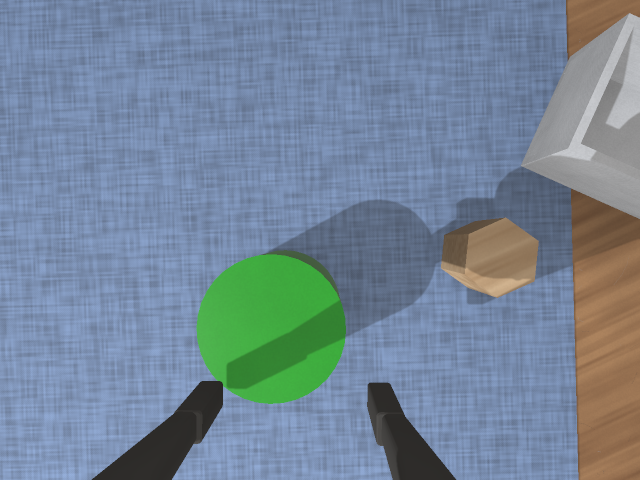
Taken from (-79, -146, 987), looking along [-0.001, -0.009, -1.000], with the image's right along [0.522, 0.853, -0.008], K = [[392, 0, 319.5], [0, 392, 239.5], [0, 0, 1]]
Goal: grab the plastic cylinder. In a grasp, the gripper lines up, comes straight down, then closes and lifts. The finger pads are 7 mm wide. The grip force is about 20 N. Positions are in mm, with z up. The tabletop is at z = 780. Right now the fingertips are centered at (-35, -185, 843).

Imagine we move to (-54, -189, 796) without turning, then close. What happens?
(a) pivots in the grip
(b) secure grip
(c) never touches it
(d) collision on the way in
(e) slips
d
